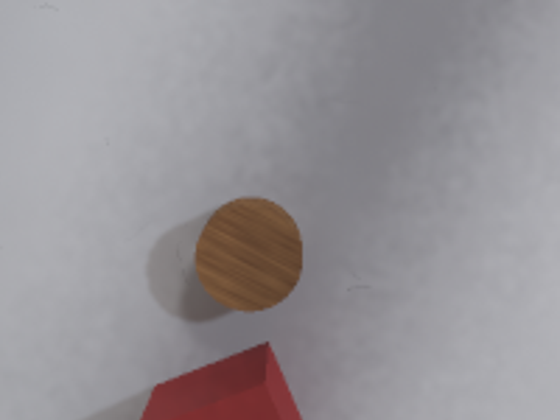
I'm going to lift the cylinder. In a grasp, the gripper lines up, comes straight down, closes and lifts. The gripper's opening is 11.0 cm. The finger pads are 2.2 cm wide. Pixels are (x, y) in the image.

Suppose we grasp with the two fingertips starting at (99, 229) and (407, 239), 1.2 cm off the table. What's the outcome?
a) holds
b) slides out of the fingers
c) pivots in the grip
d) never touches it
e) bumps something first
a
